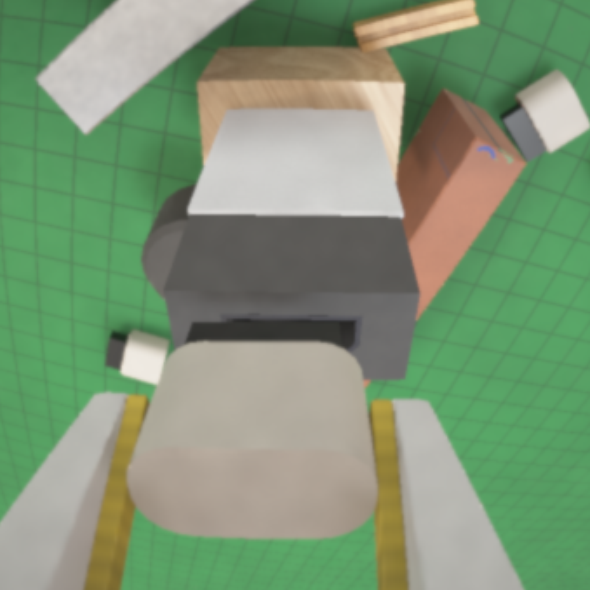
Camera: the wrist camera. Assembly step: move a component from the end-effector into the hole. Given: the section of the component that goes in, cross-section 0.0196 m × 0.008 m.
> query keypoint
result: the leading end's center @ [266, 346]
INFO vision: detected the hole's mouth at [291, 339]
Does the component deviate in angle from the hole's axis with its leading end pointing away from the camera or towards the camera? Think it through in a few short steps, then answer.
Leading end at [266, 346]
20 mm back along its center line: [255, 449]
If it were straight, that would be at [255, 470]
The difference has a component of 18.4 px towards the camera
At about 5.08 px/mm, that's 18.4 / 5.08 = 3.6 mm
Its back end leans asin(3.6 / 20) = 10° that way, so its leading end points away from the camera
Answer: Away
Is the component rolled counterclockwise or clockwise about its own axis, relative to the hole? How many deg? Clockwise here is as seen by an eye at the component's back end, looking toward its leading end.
Counterclockwise, 1°
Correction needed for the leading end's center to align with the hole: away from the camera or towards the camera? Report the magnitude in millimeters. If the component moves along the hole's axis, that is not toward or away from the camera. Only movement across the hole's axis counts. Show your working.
Leading end at [266, 346], hole at [291, 339]
Gap along the axis ≈ 9.8 mm
Pushed straight in, it lands at [270, 300]
Its miss has a component of 37.3 px towards the camera
Scale that way ≈ 4.88 px/mm
Offset = 37.3 / 4.88 = 7.6 mm
Answer: Away, 7.6 mm
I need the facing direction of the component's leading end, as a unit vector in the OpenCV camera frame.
[0.00, -0.43, 0.90]
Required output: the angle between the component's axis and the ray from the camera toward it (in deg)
34°
